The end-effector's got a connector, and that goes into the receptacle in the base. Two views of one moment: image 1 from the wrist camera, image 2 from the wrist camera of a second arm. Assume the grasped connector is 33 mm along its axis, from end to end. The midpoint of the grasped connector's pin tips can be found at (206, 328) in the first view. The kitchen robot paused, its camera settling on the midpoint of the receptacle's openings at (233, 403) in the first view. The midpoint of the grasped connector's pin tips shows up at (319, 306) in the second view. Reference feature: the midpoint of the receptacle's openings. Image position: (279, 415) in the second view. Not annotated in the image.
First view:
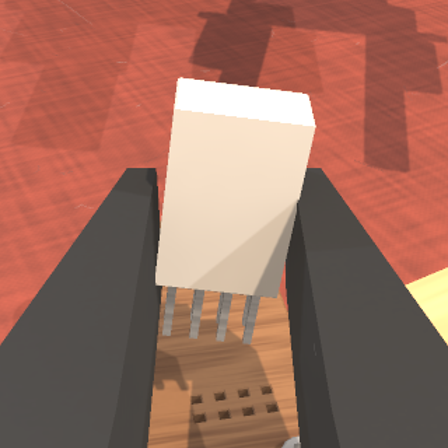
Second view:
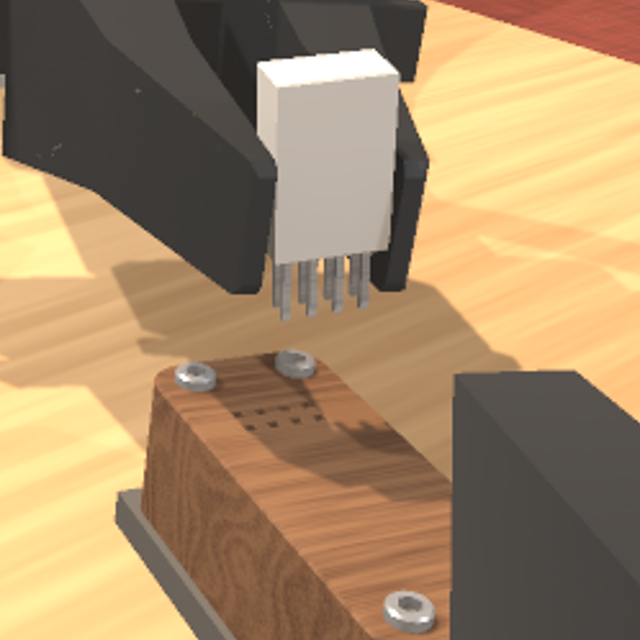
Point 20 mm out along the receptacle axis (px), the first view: (235, 298)
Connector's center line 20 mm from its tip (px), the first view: (228, 200)
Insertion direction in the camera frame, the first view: [0.00, 0.82, 0.58]
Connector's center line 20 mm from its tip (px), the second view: (324, 166)
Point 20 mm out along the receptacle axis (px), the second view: (300, 280)
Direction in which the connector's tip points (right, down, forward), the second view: [0.02, 0.85, 0.52]
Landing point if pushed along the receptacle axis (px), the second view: (302, 410)
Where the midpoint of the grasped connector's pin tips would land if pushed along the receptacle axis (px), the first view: (208, 408)

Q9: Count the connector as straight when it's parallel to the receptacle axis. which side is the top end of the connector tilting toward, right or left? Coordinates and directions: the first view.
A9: right

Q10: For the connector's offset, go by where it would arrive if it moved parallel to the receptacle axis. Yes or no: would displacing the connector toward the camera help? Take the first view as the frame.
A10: No

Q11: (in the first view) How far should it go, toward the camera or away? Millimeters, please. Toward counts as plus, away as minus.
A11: -1 mm

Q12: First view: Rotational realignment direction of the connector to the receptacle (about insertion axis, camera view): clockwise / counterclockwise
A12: counterclockwise

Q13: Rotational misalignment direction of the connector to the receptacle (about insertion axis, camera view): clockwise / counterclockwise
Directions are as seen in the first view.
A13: clockwise

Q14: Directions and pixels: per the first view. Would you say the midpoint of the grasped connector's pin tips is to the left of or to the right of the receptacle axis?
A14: Left

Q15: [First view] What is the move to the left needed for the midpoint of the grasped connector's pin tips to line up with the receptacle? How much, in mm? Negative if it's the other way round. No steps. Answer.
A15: -4

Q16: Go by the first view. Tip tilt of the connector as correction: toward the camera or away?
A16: As correction, the tip should be tilted 2° away from the camera.

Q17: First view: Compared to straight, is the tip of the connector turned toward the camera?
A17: Yes

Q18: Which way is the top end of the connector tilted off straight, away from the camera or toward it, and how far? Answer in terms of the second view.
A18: Toward the camera, 5 degrees
